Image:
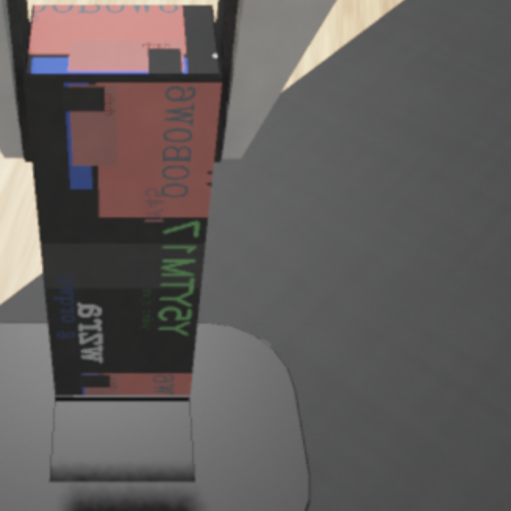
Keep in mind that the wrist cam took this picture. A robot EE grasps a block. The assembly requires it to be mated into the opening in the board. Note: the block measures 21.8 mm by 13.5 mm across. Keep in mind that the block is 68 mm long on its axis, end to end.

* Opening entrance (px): [122, 437]
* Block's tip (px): [122, 360]
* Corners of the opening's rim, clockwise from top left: [55, 396], [189, 396], [195, 482], [49, 482]
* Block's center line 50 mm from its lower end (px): [122, 146]
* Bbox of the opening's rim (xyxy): [49, 396, 195, 482]
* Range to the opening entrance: 17.1 cm
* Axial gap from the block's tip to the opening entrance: 2.1 cm
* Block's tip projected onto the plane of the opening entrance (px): [122, 429]
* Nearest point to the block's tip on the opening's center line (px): [122, 368]
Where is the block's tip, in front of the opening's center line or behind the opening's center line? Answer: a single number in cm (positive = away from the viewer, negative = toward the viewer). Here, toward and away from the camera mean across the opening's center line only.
0.2
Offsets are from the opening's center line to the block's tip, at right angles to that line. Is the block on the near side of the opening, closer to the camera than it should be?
No
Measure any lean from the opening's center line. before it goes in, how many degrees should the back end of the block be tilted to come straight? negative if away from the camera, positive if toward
-3.4°
